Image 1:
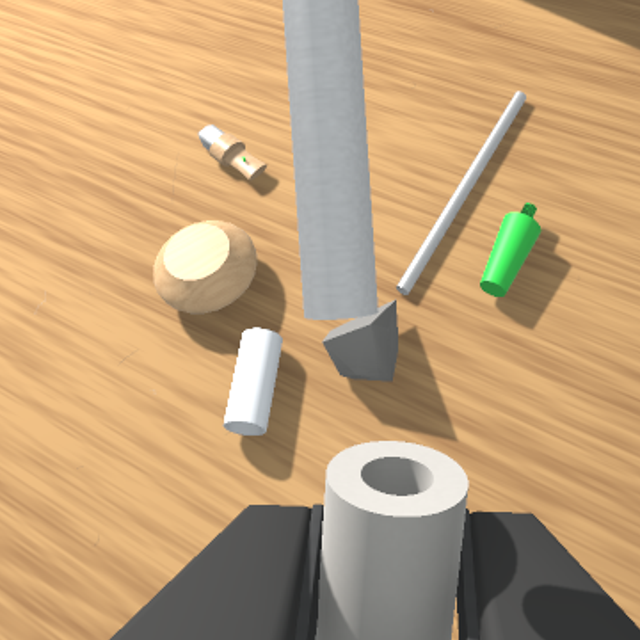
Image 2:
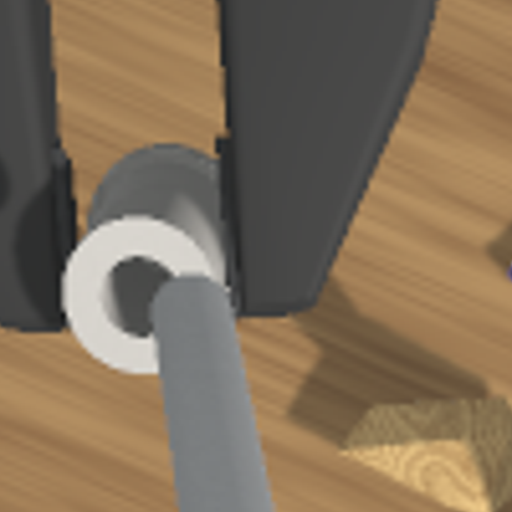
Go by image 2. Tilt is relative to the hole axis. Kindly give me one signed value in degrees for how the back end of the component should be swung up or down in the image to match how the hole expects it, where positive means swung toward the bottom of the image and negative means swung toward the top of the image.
-9.8°
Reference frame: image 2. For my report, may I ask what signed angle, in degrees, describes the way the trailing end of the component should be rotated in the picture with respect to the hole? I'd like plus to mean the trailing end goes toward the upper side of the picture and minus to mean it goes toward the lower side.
+9.8°
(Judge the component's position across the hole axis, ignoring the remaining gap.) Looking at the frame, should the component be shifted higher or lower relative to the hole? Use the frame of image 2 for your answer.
Lower
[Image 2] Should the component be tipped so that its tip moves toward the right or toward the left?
Its tip should move toward the right.
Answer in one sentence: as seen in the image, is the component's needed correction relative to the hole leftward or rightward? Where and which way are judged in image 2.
Its needed correction is leftward.
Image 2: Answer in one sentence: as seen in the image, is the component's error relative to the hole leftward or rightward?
Its error is rightward.
